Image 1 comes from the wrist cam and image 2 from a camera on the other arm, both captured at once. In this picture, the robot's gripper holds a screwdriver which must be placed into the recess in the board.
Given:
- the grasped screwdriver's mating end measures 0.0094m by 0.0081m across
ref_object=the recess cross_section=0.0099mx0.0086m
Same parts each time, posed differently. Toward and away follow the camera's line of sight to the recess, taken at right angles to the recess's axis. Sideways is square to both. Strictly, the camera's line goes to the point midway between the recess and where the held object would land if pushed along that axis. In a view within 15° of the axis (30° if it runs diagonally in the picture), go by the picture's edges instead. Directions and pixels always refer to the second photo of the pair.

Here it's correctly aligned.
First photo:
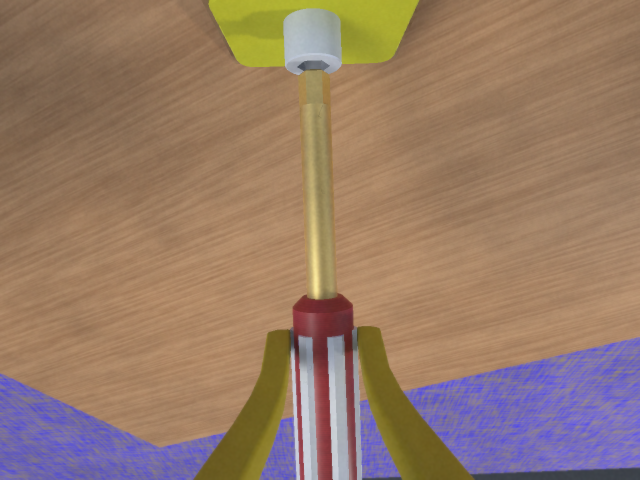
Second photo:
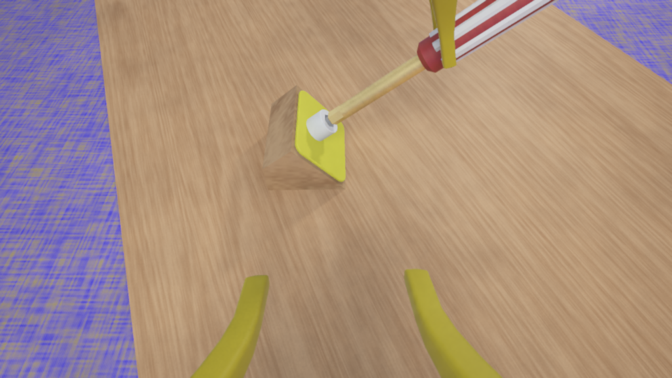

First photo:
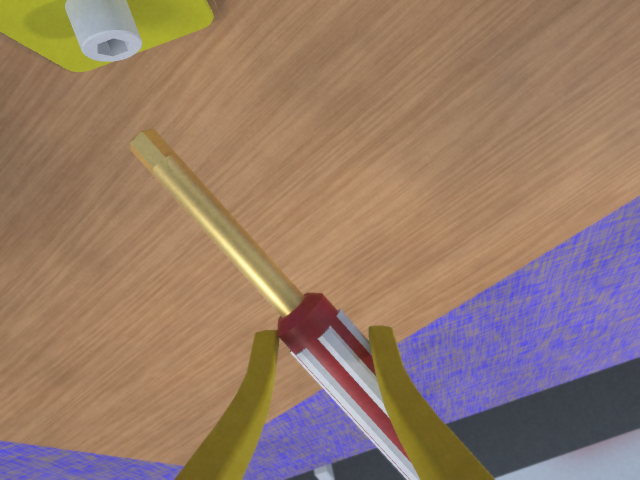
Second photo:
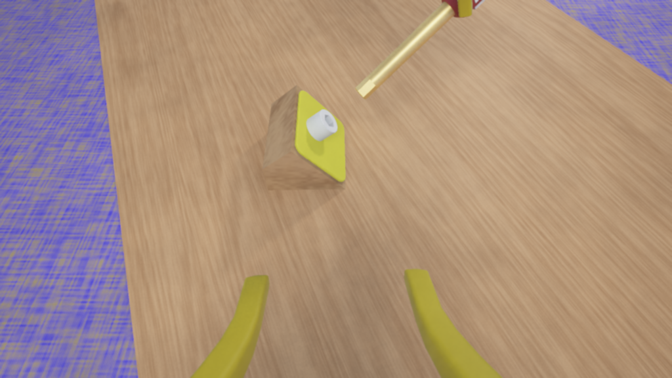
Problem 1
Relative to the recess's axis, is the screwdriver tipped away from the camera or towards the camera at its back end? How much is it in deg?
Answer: away, 18.4°
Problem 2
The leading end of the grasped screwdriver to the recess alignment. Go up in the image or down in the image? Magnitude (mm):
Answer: down, 3.4 mm
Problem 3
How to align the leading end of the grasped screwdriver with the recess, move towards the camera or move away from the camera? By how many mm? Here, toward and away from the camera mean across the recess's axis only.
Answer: away, 3.0 mm

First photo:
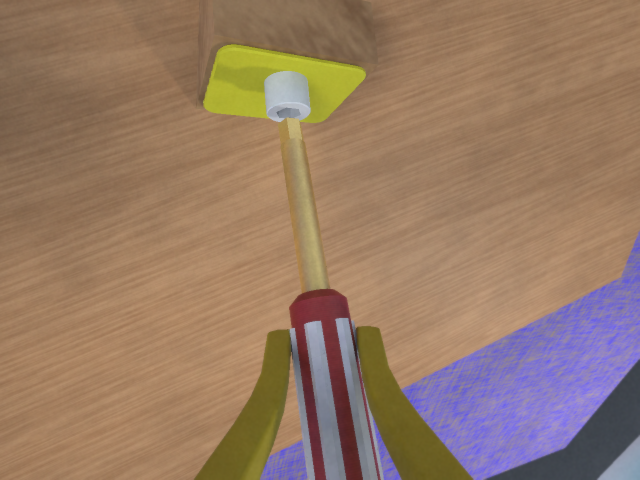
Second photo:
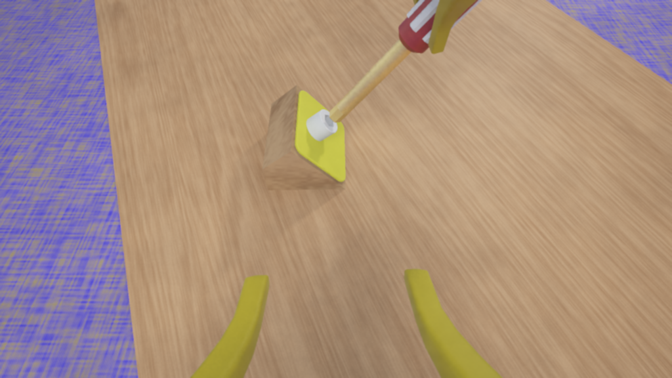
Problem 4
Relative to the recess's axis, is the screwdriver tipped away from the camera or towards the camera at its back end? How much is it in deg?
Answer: towards, 9.8°
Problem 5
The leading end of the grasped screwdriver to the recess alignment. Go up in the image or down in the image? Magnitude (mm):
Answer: 0.0 mm
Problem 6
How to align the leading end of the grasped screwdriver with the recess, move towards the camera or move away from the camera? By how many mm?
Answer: 0.0 mm
